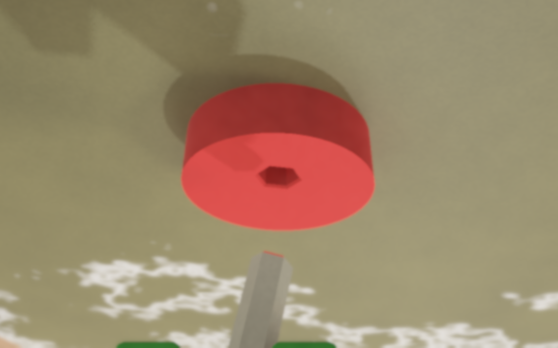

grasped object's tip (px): (272, 260)
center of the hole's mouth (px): (278, 177)
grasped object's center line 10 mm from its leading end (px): (258, 320)
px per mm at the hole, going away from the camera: 3.0
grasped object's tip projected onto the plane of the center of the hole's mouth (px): (273, 190)
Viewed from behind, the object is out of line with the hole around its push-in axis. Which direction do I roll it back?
Clockwise
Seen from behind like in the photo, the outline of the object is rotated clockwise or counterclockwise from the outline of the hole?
counterclockwise
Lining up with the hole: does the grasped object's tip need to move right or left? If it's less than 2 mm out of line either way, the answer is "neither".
neither
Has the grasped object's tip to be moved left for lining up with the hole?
no
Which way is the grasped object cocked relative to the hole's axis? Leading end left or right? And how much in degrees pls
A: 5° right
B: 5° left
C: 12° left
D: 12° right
D
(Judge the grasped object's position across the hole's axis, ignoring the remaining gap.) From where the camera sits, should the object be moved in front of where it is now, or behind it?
in front
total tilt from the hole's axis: 12°
